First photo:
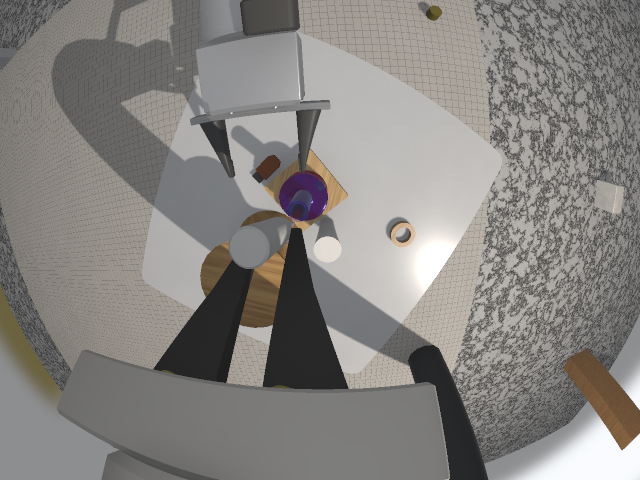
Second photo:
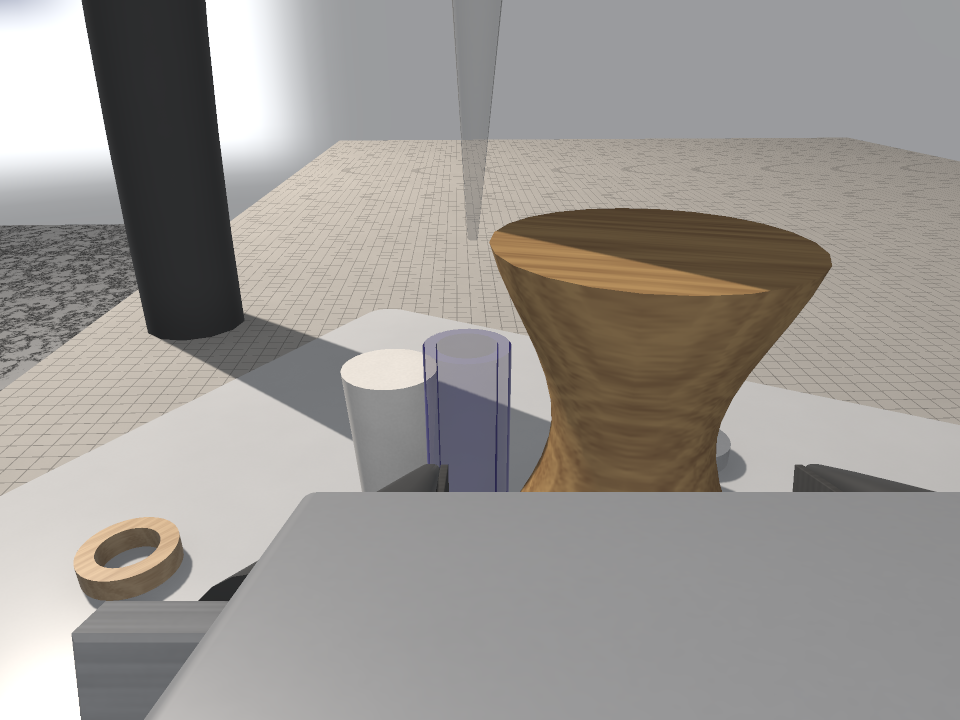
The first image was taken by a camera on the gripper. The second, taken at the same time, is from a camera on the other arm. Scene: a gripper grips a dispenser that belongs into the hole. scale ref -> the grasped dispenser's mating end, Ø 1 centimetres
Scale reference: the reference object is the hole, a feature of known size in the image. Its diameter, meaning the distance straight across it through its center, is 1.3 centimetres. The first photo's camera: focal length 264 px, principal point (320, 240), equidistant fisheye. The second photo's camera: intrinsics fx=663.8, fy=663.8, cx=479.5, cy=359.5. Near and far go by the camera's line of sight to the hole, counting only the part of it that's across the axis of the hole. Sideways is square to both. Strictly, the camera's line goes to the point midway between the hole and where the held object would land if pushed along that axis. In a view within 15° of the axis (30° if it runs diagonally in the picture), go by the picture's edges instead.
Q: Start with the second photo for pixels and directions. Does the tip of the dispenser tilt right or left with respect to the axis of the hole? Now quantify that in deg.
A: 1° left
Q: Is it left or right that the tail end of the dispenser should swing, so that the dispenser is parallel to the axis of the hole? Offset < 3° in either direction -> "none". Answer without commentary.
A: none
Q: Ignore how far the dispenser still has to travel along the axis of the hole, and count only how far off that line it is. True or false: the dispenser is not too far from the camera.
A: False
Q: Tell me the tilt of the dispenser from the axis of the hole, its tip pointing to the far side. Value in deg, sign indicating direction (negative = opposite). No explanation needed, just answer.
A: 12
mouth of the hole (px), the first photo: (297, 211)
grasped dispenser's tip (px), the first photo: (293, 222)
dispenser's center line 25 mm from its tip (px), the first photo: (288, 225)
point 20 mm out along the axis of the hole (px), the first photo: (295, 217)
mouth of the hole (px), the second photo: (467, 345)
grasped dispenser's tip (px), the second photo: (472, 238)
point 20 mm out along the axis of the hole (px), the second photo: (466, 251)
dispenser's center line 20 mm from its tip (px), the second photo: (474, 137)
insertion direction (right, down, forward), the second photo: [0.00, 0.91, 0.42]
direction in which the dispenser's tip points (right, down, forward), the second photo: [-0.02, 0.80, 0.60]
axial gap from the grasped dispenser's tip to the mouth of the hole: 22 mm
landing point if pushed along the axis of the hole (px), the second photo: (473, 338)
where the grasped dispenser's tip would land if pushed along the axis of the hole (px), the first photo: (296, 215)
